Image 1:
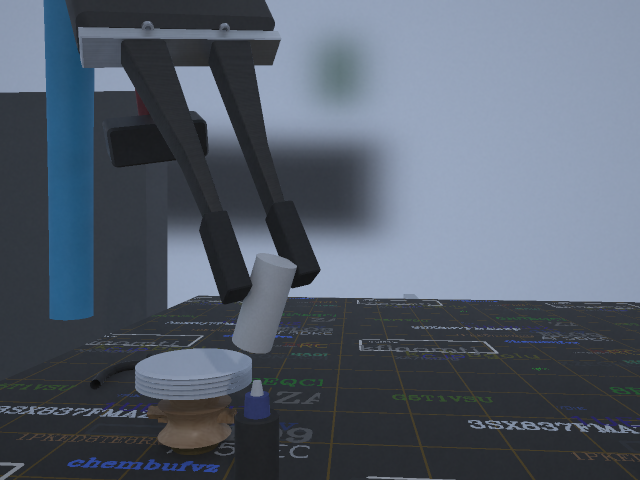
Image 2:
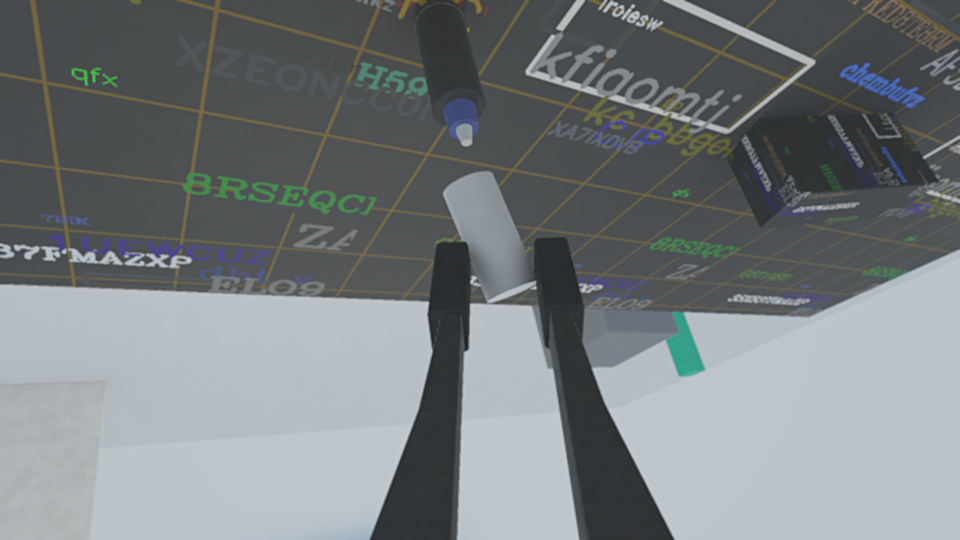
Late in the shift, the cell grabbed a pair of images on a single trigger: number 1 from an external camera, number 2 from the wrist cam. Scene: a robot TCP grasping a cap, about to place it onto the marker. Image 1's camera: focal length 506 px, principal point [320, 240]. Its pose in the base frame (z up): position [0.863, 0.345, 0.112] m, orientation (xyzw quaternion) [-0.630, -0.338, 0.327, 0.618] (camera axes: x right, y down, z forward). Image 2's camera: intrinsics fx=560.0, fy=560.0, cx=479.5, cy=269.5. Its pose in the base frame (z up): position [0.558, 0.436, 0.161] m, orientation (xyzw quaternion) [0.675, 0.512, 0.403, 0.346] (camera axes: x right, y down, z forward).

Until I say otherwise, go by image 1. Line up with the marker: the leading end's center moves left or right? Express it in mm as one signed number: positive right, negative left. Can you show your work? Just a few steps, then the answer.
Leading end at [251, 344], marker at [257, 381]
Gap along the axis ≈ 14.3 mm
Pushed straight on, it lands at [251, 382]
Its miss has a component of 5.7 px left
Scale that way ≈ 2.67 px/mm
Offset = 5.7 / 2.67 = 2.1 mm
So: 2.1

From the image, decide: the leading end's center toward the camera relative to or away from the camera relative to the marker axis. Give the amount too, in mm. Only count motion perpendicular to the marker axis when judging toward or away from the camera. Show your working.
Image 1: leading end at [251, 344], marker at [257, 381]
Image 2: leading end at [467, 183], marker at [466, 142]
Let g be the gap along the axis, d the offset away from image 1's camera, and s the offset to the right in image 1
s ≈ -2.1 mm
In image 1 it looks 13.3 mm out along the axis: 0.96 g + 0.29 d = 13.3
In image 2 it looks 11.2 mm out along the axis: 0.78 g - 0.57 d + 0.26 s = 11.2
Solving: g = 14.2 mm, d = -1.2 mm
So: Toward, 1.2 mm

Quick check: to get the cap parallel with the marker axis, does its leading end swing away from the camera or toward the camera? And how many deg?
Toward, 11 degrees

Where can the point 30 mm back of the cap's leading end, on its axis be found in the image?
[274, 270]

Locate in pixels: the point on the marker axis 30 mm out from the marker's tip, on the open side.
[257, 302]

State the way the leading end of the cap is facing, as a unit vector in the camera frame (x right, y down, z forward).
[-0.30, 0.94, 0.18]

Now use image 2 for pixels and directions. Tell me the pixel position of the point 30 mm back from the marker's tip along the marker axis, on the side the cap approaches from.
[486, 227]

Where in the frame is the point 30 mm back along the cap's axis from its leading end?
[507, 279]

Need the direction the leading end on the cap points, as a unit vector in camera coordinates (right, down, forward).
[-0.37, -0.91, 0.16]

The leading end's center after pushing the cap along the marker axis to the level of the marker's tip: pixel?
[459, 144]

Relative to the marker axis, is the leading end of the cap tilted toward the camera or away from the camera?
Toward

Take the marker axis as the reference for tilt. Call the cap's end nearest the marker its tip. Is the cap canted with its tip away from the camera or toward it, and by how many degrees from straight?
Tip toward the camera, 17°
